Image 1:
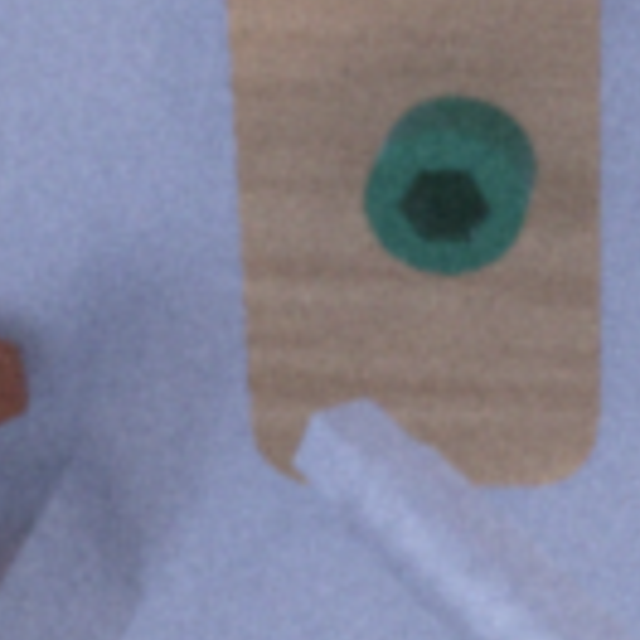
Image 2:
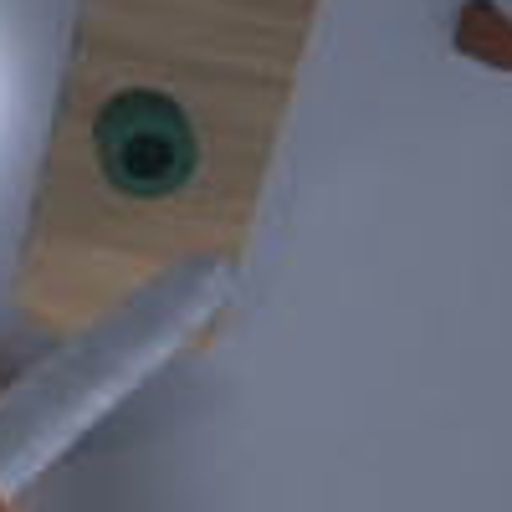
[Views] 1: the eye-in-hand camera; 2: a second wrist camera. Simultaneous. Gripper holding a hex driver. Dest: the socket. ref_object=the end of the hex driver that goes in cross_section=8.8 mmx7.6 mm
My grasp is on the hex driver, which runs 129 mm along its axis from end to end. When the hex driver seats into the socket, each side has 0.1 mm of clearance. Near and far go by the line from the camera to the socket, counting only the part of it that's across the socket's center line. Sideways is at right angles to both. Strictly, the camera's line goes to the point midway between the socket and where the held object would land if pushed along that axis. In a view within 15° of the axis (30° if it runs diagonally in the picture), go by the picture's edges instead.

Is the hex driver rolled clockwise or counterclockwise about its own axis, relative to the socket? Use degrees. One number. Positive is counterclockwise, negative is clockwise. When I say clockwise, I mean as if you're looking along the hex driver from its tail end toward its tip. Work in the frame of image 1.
5
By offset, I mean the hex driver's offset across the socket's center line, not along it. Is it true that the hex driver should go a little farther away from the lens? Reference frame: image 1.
No
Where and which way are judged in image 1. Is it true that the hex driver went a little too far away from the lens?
Yes
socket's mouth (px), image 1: [444, 206]
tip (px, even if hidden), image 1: [345, 444]
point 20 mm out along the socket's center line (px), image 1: [415, 288]
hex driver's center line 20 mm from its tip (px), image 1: [446, 543]
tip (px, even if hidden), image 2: [205, 278]
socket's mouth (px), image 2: [147, 156]
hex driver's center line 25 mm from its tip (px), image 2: [123, 346]
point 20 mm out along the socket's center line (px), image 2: [162, 208]
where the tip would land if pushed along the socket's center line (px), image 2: [163, 145]
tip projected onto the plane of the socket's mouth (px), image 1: [424, 228]
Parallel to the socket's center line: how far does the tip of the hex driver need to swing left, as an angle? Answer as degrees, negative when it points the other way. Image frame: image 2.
27
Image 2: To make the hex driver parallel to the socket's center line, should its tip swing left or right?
left
